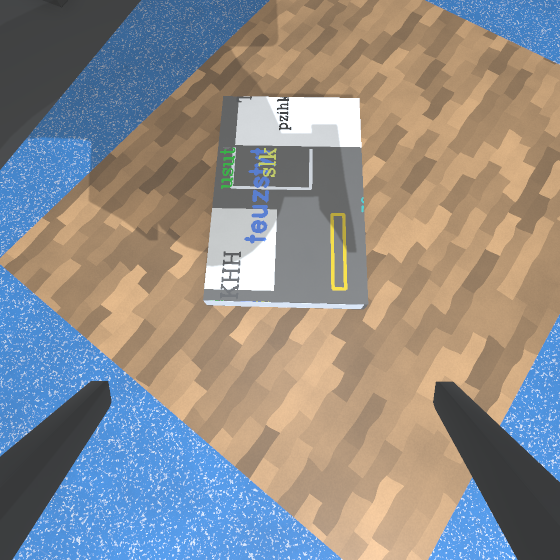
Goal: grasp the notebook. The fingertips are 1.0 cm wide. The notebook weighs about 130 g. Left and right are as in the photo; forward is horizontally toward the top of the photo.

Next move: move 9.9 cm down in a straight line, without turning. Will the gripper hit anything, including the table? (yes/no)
yes
